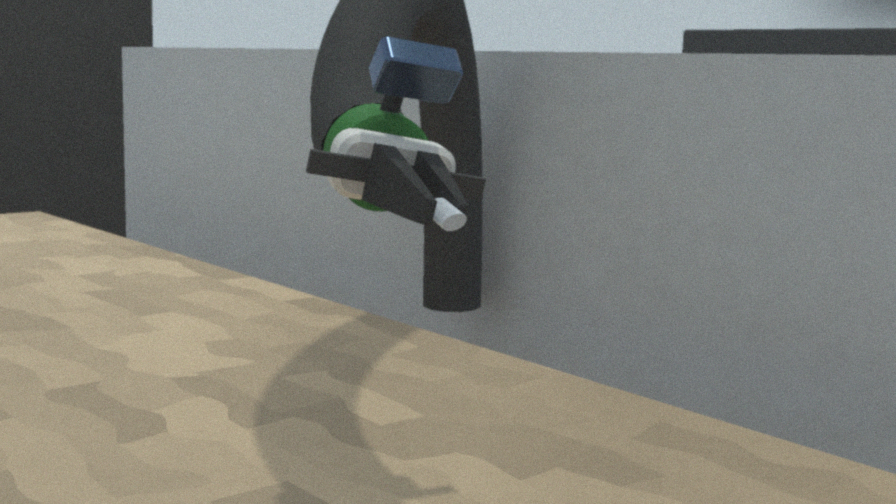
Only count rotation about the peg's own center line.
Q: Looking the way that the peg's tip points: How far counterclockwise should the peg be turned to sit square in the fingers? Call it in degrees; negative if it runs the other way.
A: 30.2

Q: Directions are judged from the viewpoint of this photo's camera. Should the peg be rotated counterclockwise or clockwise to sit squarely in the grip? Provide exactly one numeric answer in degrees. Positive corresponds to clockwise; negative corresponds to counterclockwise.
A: 30.2

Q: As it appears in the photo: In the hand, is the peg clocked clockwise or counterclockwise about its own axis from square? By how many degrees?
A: Counterclockwise, 30.2°
